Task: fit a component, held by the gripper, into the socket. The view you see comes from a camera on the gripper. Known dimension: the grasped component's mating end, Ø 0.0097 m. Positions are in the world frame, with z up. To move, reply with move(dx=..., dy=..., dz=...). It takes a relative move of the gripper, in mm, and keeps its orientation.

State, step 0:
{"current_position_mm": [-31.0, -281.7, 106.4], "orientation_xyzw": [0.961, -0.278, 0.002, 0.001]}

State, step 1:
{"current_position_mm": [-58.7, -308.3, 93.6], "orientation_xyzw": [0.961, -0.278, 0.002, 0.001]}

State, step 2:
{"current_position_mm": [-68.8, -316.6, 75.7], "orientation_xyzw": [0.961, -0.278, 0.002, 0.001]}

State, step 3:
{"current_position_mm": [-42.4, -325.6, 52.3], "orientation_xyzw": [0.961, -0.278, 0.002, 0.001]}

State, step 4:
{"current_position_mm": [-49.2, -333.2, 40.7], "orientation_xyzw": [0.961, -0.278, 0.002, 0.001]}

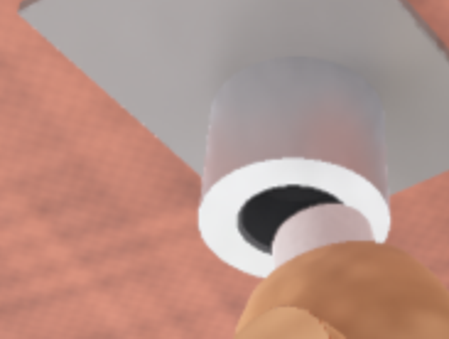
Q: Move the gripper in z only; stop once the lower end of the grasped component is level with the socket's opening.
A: move(dx=0.0, dy=0.0, dz=-6.4)
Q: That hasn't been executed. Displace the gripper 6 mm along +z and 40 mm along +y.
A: move(dx=0.0, dy=40.0, dz=6.0)
